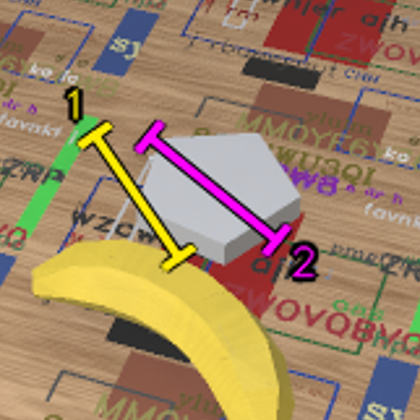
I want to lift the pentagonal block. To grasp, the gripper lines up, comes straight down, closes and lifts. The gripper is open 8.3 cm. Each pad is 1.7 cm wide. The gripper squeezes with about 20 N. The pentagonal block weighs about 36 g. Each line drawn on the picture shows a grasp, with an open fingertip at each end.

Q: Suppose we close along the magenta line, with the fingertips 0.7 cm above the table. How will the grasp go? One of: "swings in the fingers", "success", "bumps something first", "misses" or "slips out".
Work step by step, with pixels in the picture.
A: Open fingertips: (149, 137) and (276, 240)
Way in: clear.
The fingers overlap it by 0.6 cm from their tips.
Width at the pads: 6.5 cm
Once gripped, the pads press on it head-on.
Weight: about 36 g
Center of mass: (216, 193), 0.3 cm horizontally from the middle of where it's gripped
The pads can hold that.
Answer: success
